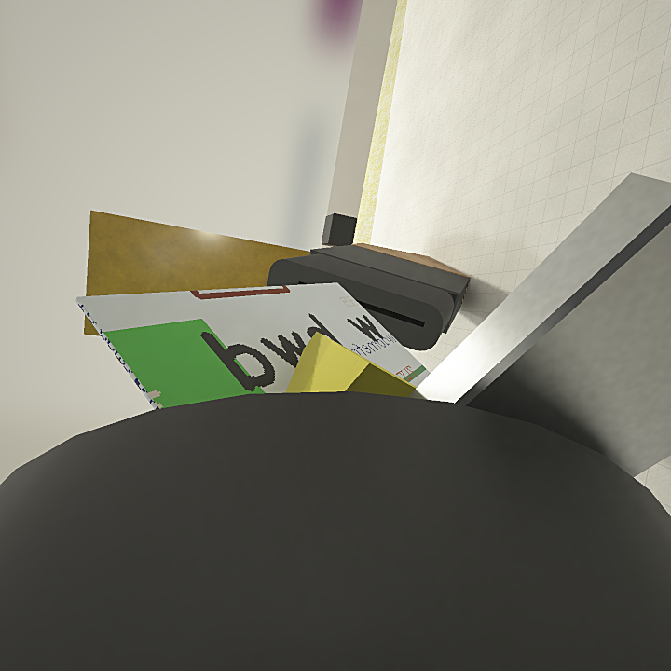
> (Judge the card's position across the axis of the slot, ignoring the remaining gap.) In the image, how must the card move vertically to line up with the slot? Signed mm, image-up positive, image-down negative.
+6.0 mm
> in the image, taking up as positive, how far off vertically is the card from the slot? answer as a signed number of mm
-6.0 mm
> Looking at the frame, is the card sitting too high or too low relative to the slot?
Too low
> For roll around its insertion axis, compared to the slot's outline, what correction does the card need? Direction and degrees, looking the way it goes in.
Counterclockwise 23°
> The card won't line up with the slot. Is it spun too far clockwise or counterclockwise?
It's spun 23° too far clockwise.
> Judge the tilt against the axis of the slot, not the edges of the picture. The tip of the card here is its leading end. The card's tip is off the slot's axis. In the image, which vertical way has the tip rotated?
Down
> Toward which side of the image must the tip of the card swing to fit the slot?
Left
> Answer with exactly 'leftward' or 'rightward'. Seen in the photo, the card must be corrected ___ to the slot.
leftward
